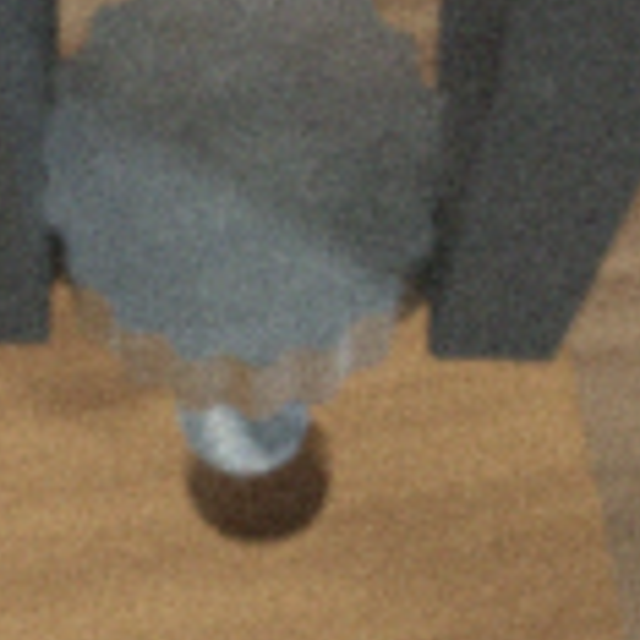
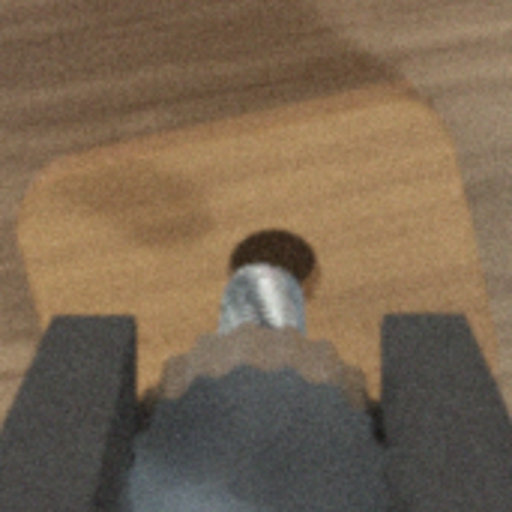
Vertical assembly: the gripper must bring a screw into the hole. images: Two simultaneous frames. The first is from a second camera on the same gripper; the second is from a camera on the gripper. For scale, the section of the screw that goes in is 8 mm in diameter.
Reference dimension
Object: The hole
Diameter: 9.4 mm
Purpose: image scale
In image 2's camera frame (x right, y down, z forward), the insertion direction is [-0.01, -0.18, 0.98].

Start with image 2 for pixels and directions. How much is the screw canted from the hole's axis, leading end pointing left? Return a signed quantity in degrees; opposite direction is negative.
-1
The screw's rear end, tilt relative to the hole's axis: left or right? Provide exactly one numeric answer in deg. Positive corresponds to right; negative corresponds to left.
-1
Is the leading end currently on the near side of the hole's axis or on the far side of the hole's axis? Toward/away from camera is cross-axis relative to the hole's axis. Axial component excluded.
Near side
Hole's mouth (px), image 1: (258, 469)
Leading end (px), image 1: (242, 408)
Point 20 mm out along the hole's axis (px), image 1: (264, 353)
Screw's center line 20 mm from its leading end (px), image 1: (243, 274)
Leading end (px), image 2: (262, 302)
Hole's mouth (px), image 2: (273, 273)
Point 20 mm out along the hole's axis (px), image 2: (275, 360)
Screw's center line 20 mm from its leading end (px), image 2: (260, 401)
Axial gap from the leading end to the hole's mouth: 9.0 mm
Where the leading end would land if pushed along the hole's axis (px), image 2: (262, 266)
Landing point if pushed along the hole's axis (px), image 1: (241, 457)
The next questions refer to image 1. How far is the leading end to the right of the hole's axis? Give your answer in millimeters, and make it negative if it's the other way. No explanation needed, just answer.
-1.1
